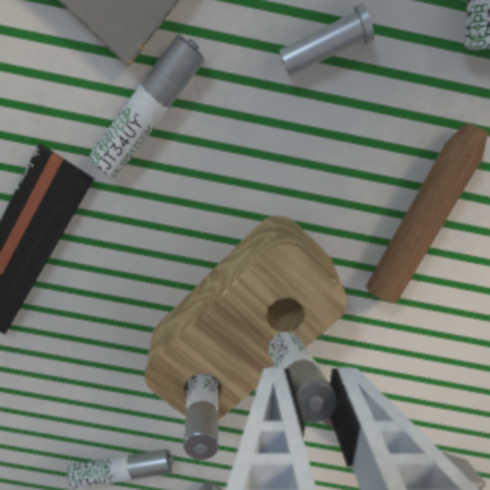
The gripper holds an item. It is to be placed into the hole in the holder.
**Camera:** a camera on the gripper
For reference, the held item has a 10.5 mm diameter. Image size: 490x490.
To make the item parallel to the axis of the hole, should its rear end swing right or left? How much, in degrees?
Left, 5.9°

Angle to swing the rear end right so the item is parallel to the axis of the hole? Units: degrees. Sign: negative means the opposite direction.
-5.9
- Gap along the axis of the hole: 11.5 mm

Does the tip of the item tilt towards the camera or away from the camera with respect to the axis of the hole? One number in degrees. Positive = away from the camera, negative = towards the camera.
11.8
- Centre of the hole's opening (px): [285, 316]
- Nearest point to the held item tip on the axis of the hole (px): [289, 334]
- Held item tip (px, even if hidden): [285, 347]
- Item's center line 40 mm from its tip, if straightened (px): [300, 428]
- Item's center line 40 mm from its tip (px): [311, 396]
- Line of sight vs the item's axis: 19.6°
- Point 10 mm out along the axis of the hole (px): [288, 332]

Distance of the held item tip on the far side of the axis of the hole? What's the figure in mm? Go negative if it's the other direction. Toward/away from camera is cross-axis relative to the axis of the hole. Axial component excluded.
4.4

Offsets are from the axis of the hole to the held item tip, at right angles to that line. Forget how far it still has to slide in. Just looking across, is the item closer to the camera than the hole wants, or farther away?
farther away
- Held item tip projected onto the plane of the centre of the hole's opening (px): [282, 330]
